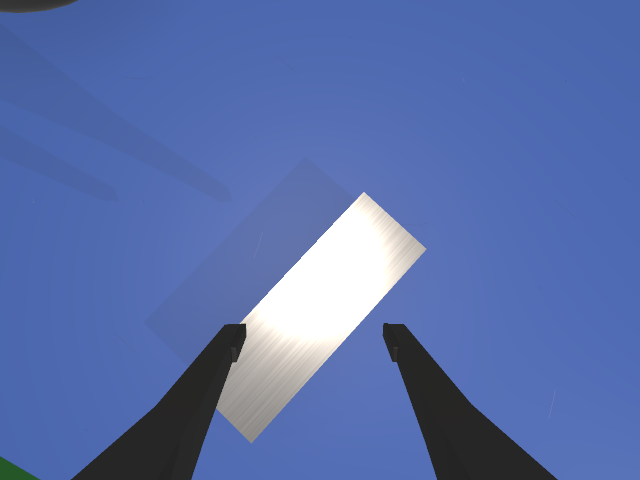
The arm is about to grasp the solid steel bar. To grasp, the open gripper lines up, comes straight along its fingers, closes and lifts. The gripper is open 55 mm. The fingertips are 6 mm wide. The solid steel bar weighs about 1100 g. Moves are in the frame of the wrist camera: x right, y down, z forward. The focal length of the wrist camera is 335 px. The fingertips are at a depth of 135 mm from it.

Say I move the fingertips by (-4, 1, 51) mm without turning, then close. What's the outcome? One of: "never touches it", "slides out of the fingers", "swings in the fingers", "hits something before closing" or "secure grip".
hits something before closing

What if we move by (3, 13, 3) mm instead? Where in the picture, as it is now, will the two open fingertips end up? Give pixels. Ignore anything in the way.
(254, 357) and (387, 357)

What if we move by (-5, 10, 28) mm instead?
(249, 333) and (362, 333)

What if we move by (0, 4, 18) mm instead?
(254, 327) and (375, 327)

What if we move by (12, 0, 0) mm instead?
(275, 329) and (411, 329)

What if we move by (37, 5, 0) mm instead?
(338, 341) and (474, 340)

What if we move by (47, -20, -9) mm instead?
(366, 282) and (511, 282)

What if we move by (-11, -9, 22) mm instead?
(233, 297) and (350, 297)

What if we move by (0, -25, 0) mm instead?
(246, 267) and (382, 267)
